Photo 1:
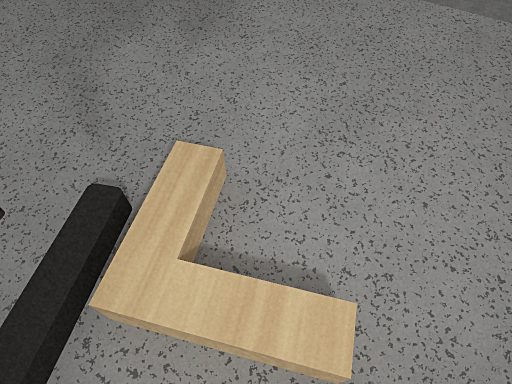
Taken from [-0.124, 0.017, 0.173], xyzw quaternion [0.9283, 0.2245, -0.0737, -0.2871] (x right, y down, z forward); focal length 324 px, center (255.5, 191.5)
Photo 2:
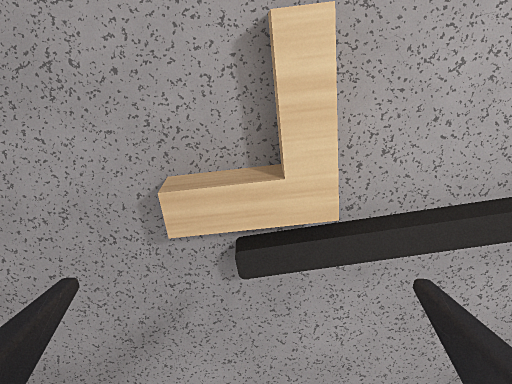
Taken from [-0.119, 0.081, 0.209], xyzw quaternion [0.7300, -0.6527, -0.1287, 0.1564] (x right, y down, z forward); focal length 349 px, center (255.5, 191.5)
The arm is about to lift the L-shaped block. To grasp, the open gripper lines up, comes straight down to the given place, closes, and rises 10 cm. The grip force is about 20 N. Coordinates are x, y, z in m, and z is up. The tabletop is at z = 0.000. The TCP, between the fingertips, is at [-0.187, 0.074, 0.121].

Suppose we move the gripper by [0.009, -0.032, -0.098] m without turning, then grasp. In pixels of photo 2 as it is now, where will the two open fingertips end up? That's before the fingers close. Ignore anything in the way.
[214, 163] and [396, 165]

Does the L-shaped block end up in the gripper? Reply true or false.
true
